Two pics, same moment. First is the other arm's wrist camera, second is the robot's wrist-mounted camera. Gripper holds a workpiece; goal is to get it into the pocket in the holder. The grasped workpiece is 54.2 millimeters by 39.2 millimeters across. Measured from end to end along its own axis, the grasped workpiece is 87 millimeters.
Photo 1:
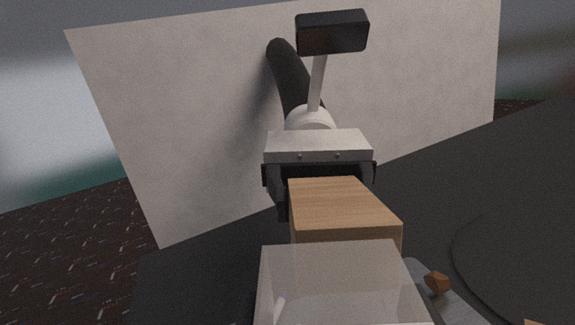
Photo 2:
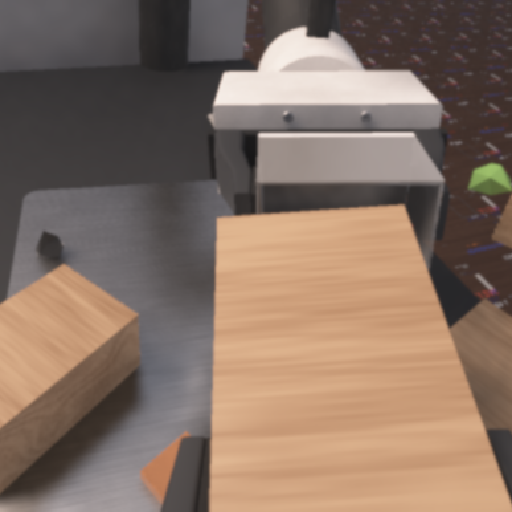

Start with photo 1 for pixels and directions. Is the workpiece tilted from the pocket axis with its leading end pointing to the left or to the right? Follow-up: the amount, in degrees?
Right, 6°

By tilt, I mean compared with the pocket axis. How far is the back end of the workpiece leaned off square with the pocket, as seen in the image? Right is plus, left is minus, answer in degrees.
-6°

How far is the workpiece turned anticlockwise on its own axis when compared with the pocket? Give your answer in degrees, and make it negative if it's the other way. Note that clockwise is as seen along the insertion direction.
+2

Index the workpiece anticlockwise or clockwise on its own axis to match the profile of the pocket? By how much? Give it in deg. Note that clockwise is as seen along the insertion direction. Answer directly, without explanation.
Clockwise, 2°

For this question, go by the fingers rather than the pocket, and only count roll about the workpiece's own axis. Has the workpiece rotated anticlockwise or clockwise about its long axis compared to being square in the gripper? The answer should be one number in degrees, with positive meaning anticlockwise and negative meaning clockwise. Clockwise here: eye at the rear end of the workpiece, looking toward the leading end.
0

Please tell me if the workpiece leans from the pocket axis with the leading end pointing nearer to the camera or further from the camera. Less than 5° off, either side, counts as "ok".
Nearer

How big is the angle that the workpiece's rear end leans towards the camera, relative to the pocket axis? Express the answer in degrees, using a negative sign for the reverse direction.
-14

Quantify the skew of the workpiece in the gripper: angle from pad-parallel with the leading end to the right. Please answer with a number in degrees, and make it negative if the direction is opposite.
+3

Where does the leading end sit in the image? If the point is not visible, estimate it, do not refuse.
(349, 261)

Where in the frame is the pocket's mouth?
(326, 274)

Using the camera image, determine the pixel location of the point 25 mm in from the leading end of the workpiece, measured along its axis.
(338, 236)

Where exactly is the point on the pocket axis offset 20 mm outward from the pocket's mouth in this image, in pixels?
(321, 243)

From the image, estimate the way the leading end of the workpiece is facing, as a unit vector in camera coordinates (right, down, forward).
[0.04, 0.23, -0.97]

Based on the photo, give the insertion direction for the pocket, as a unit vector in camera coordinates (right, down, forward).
[0.00, 0.47, -0.88]

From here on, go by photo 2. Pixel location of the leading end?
(309, 253)

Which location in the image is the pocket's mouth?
(345, 240)

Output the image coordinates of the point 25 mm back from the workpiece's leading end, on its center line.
(319, 321)

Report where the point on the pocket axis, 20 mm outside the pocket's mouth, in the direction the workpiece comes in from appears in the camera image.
(354, 277)

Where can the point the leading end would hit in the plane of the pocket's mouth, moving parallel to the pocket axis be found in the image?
(308, 240)

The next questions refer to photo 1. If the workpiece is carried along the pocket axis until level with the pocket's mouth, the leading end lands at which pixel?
(352, 273)

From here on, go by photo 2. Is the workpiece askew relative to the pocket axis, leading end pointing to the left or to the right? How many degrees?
Left, 1°

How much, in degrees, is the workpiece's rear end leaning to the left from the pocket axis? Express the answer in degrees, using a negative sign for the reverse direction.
-1
